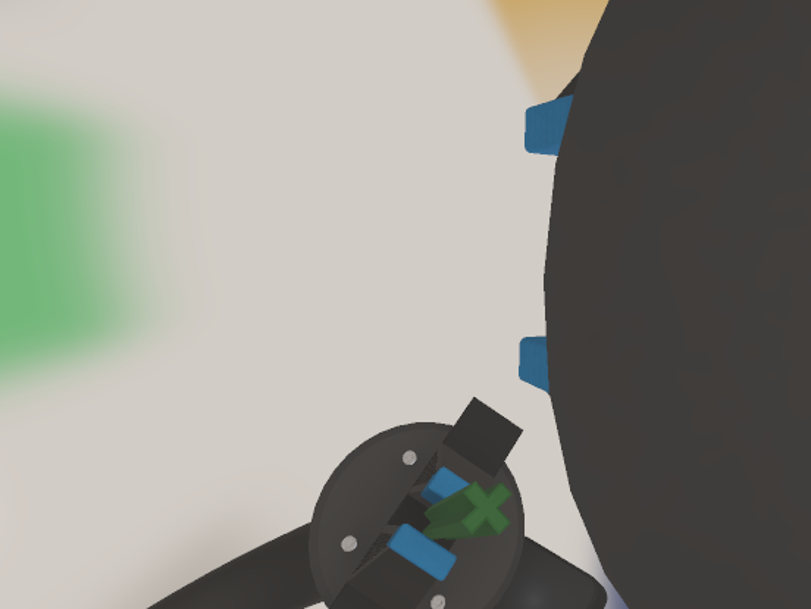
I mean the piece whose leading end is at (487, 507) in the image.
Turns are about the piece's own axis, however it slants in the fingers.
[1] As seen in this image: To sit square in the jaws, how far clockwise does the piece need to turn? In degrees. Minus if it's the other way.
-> -15
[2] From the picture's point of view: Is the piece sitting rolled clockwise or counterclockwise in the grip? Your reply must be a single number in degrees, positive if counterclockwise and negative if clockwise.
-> -15
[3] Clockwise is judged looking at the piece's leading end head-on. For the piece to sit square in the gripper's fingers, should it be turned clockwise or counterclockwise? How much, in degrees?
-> counterclockwise, 15 degrees
